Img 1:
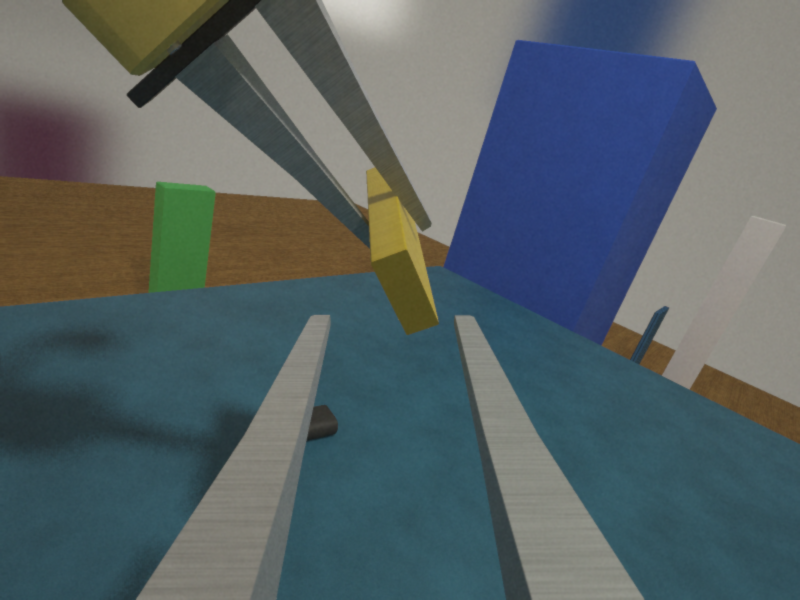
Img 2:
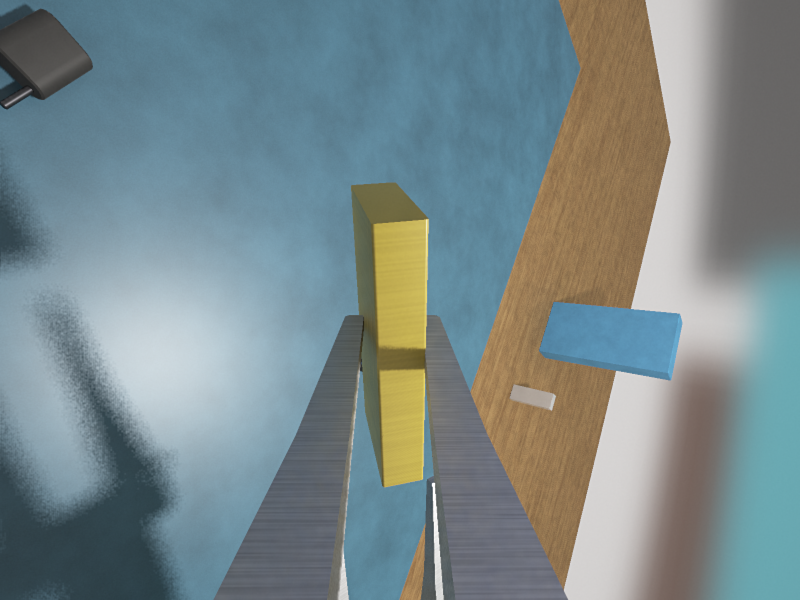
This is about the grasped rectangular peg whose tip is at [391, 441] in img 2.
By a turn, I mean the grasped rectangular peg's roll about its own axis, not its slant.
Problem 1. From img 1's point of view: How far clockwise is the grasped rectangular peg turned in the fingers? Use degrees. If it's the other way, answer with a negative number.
12
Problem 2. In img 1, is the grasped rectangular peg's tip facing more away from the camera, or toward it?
toward
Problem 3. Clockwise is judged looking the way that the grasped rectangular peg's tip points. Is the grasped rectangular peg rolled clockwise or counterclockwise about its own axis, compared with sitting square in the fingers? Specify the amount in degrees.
counterclockwise, 12°
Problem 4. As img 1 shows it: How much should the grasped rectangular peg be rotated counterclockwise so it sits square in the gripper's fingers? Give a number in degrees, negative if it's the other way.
12
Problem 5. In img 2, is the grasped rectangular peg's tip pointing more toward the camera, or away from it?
away
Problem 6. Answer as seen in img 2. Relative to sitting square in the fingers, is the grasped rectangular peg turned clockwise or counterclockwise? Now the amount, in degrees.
counterclockwise, 12°
